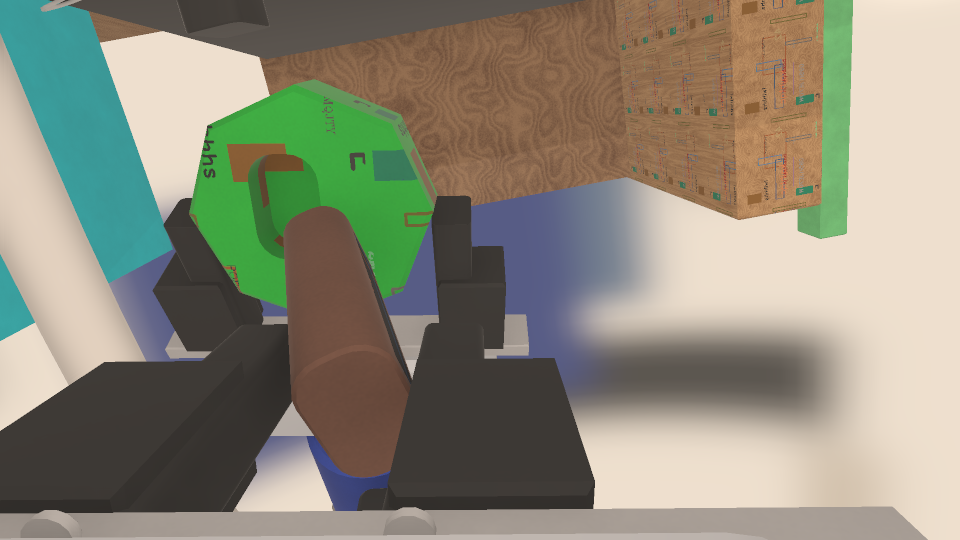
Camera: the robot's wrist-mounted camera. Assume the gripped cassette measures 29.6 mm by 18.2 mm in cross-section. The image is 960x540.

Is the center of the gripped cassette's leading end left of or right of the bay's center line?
Right
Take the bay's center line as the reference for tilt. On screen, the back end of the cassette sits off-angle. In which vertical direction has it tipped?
Down
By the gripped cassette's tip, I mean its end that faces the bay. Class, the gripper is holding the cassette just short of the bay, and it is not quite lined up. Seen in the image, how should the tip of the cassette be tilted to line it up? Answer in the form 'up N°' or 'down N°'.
down 4.1°
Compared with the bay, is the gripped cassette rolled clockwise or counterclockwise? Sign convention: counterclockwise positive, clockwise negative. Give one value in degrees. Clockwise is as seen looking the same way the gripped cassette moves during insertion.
18.7
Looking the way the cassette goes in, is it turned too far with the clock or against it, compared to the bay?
Against it
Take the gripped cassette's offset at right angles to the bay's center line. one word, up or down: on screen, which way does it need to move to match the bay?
up
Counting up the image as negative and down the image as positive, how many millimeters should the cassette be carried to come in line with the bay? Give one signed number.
-11.3 mm
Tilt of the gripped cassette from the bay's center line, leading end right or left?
Left
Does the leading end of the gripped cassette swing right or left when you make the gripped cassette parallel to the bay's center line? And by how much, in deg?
Right, 18.1°
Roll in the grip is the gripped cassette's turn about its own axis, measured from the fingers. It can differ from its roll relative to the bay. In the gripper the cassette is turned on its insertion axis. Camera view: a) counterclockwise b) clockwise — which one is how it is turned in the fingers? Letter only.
a
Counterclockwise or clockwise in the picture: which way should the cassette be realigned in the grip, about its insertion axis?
clockwise
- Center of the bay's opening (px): (286, 208)
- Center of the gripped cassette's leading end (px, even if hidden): (329, 255)
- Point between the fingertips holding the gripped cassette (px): (362, 357)
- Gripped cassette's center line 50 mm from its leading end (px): (351, 355)
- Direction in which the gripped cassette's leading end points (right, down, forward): [-0.31, -0.44, 0.84]
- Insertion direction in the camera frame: [0.00, -0.39, 0.92]
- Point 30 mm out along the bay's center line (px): (247, 244)
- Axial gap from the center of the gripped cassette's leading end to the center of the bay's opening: 7.5 mm
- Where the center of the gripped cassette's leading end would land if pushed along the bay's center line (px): (335, 246)
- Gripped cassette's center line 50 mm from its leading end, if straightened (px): (268, 346)
